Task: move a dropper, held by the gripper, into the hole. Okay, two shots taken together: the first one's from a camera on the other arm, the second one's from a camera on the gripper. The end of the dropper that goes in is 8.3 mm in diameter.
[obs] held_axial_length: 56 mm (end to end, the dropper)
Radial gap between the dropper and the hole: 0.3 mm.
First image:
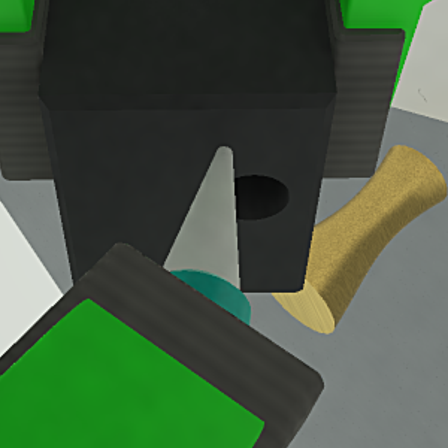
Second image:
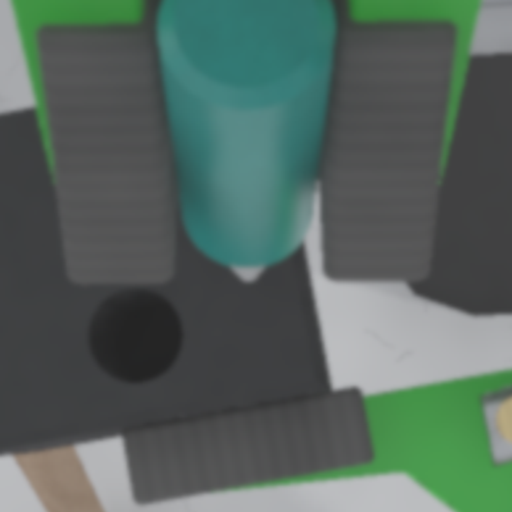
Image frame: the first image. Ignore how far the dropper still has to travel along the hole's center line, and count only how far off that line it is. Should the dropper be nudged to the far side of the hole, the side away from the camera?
Yes
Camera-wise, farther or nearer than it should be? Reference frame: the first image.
Nearer
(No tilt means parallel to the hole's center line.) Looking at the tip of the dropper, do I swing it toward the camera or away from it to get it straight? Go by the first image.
Toward
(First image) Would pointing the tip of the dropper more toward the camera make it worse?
No
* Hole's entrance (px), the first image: (252, 198)
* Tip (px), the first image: (224, 152)
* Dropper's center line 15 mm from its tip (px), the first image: (203, 260)
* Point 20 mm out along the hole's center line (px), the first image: (260, 349)
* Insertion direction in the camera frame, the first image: [0.01, -0.79, 0.61]
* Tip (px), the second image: (248, 272)
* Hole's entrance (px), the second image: (135, 335)
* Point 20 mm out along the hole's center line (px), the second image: (104, 323)
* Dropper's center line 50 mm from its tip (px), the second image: (246, 62)
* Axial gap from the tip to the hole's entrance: 2.4 mm
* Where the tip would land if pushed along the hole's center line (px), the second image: (249, 274)
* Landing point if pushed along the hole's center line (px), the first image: (224, 135)
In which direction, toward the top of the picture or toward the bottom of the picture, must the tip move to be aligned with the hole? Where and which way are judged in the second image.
Down
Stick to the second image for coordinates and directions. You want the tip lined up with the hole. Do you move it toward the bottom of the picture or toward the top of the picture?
Down
